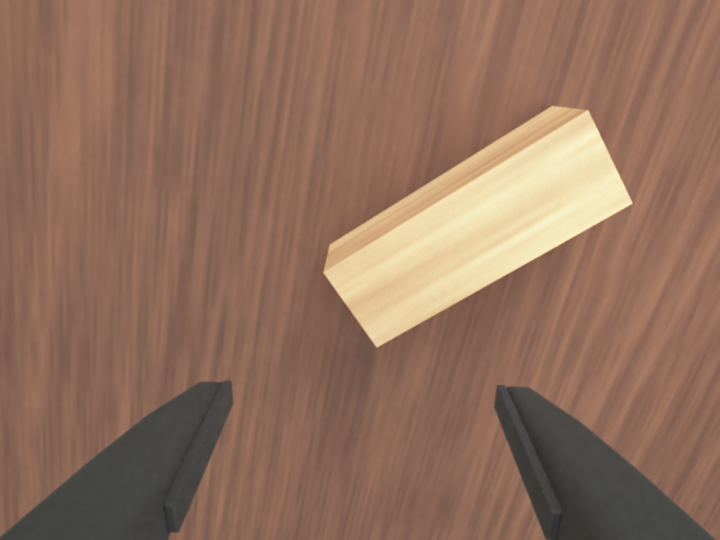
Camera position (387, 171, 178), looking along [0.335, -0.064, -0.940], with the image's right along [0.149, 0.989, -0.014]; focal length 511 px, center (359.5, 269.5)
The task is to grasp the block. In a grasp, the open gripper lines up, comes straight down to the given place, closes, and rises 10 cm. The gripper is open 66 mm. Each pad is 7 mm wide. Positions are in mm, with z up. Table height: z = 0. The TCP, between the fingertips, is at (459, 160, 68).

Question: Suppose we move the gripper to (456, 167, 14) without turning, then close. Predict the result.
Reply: It slips out as the fingers close.

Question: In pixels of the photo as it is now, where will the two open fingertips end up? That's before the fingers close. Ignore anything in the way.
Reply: (288, 293) and (478, 295)

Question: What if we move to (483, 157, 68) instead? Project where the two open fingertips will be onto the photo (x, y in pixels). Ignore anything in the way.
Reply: (243, 468) and (489, 473)

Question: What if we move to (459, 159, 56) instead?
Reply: (241, 367) and (482, 370)

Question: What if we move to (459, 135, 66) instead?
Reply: (144, 398) and (398, 402)

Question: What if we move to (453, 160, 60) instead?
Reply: (235, 354) and (486, 358)
